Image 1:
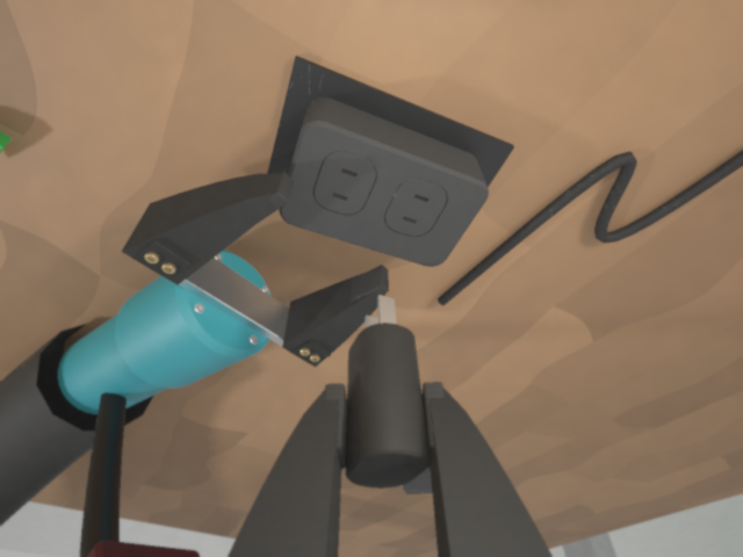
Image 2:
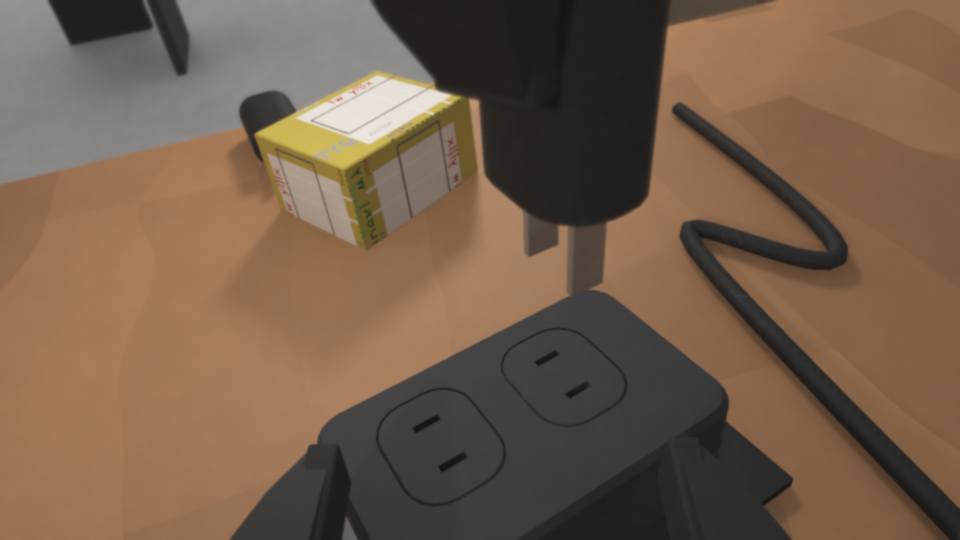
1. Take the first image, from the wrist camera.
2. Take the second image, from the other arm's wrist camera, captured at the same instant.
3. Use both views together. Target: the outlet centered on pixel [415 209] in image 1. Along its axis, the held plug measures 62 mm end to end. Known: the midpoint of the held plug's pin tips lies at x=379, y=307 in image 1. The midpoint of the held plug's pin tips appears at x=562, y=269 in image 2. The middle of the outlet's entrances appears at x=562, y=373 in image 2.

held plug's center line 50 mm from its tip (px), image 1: x=385, y=432
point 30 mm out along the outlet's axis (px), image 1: x=421, y=250
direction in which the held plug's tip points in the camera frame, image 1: [-0.02, -0.70, 0.71]
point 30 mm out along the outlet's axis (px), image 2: x=558, y=279
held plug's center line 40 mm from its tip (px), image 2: x=565, y=38
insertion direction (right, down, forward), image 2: [0.11, 0.77, 0.63]
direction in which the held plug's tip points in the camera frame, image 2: [0.07, 0.77, 0.63]
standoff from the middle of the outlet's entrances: 50.3 mm
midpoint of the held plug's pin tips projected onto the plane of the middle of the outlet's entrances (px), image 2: x=568, y=445
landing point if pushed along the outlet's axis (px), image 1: x=378, y=230
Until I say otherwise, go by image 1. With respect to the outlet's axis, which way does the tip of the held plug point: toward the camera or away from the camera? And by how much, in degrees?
toward, 2°
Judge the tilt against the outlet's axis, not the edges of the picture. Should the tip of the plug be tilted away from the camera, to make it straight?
Yes
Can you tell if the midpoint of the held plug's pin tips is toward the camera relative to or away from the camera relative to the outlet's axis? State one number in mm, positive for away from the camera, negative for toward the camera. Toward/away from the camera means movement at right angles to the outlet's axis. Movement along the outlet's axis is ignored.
10.5
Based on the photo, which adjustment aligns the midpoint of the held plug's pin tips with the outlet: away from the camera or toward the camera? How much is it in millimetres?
toward, 10.5 mm
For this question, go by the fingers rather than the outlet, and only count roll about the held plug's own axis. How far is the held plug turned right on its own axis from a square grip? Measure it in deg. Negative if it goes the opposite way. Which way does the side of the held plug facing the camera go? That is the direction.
24
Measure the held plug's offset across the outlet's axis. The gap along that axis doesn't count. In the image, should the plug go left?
No
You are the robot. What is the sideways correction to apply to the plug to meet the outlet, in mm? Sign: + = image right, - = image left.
+18.2 mm
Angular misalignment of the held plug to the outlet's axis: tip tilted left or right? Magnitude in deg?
left, 1°
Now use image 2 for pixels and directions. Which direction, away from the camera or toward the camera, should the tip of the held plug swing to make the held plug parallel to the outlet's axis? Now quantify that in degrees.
0°
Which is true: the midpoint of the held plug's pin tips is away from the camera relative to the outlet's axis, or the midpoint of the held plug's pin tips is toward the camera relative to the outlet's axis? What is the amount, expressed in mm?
toward, 21.0 mm
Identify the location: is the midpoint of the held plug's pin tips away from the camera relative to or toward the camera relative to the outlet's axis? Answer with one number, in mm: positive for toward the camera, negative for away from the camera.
21.0
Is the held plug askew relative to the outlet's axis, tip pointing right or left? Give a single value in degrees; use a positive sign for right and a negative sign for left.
-2
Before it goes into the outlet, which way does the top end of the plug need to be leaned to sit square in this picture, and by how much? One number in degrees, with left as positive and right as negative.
2°
